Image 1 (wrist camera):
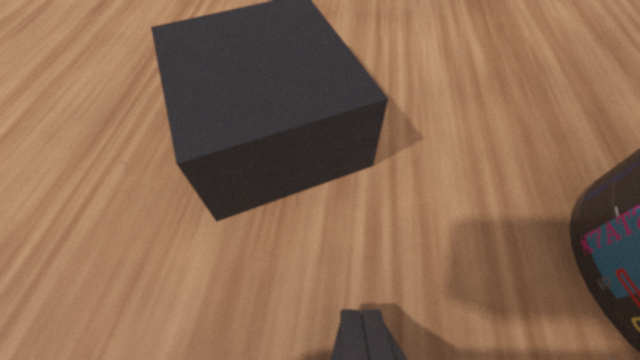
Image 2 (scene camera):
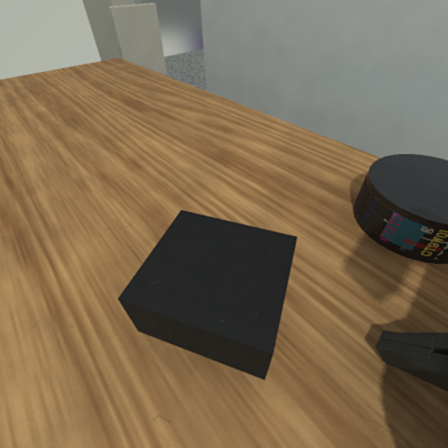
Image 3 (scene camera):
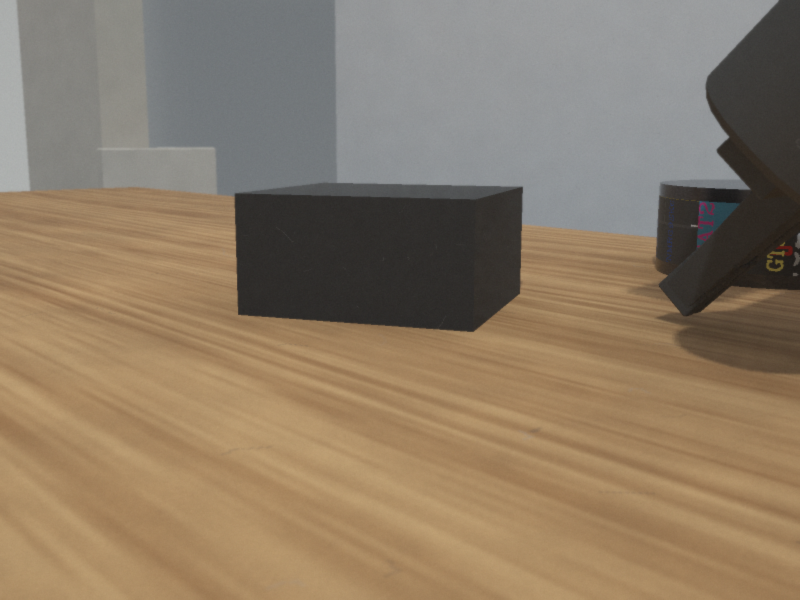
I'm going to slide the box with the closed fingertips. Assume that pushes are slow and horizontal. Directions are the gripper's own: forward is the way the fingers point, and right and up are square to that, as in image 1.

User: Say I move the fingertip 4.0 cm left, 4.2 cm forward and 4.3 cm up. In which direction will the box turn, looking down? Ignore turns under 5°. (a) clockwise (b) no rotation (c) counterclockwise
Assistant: a
